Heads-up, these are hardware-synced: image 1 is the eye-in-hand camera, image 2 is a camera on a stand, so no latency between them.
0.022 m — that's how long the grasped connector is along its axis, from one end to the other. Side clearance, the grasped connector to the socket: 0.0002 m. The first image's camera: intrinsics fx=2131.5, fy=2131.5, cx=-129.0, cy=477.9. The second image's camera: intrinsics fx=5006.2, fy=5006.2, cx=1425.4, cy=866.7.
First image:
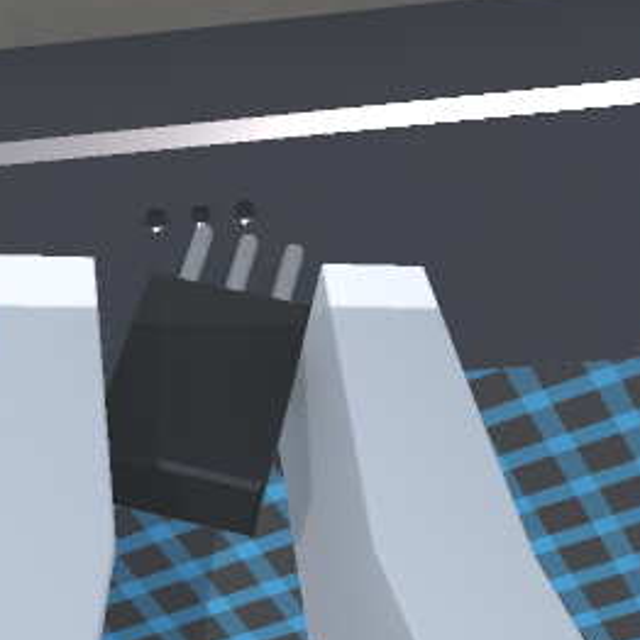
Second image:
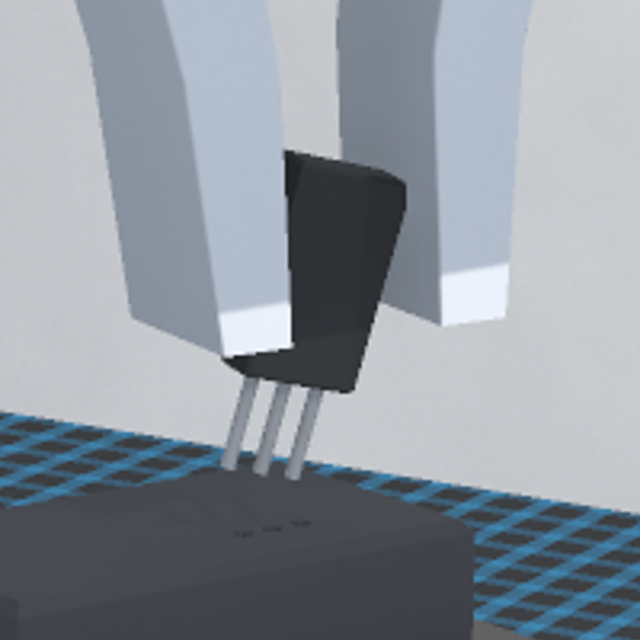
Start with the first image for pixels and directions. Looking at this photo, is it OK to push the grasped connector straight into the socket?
No. Tilt the grasped connector's tail end 12° right and 7° away from the camera, pivoting on its tip. Twist it 12° counterclockwise, as seen from its tail end. Shift the grasped connector 2.6 mm left and 1.8 mm away from the camera. Then push it straight in.
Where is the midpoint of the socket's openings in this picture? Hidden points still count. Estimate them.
[200, 215]
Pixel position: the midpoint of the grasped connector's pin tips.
[249, 241]
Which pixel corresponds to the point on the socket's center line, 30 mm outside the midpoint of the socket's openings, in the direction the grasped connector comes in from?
[221, 613]
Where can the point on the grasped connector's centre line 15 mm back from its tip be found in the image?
[197, 404]
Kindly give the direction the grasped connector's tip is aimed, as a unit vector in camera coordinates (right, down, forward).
[0.30, -0.63, 0.72]
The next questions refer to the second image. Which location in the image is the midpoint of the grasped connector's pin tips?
[259, 472]
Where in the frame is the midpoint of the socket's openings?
[271, 528]
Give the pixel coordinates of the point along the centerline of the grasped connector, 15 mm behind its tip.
[318, 265]
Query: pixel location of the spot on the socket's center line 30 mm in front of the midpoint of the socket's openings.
[279, 100]
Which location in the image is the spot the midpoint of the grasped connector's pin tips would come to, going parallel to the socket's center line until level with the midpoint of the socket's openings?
[258, 539]
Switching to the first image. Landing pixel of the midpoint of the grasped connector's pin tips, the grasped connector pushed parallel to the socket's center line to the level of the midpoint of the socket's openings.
[245, 187]
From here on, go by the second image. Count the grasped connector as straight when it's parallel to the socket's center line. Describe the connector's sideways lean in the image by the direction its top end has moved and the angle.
Right, 14°
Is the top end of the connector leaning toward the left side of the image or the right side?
Right side
